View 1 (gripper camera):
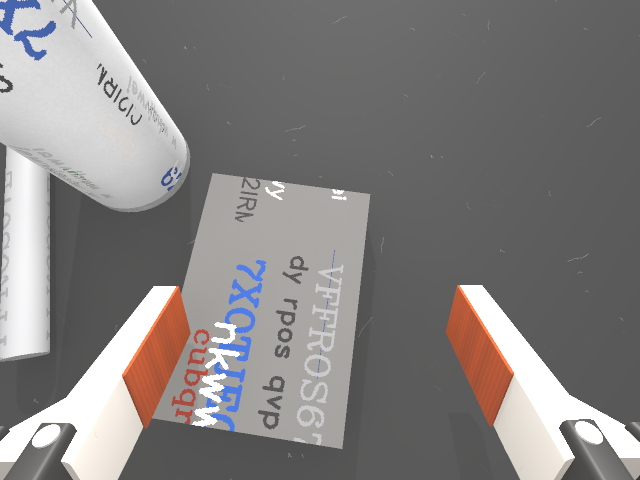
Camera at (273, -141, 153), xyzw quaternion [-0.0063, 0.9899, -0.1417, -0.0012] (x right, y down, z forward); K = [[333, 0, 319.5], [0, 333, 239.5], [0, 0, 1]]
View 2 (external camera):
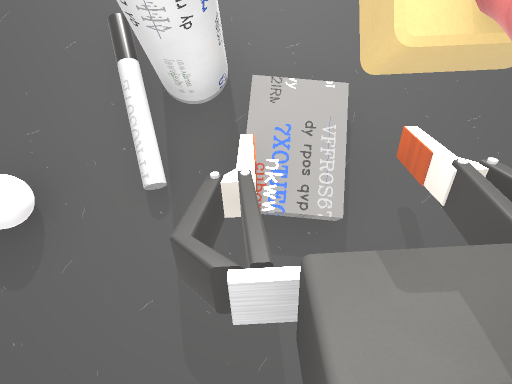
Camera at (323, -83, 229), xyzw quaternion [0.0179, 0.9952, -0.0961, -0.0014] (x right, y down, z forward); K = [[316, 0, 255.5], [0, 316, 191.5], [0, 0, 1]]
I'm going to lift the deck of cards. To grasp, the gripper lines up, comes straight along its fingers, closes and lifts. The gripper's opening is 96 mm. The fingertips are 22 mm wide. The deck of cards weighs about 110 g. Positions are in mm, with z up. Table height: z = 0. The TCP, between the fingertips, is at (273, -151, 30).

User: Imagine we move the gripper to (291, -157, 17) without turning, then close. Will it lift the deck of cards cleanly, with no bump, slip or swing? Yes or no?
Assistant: Yes

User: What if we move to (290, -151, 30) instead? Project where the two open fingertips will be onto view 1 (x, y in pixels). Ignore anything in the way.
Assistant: (139, 310) and (404, 308)

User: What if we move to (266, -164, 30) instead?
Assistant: (208, 274) and (466, 273)

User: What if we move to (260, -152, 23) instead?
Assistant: (228, 310) and (479, 309)

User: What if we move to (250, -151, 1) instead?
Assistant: (263, 316) and (478, 315)

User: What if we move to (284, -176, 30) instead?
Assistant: (164, 242) and (415, 241)
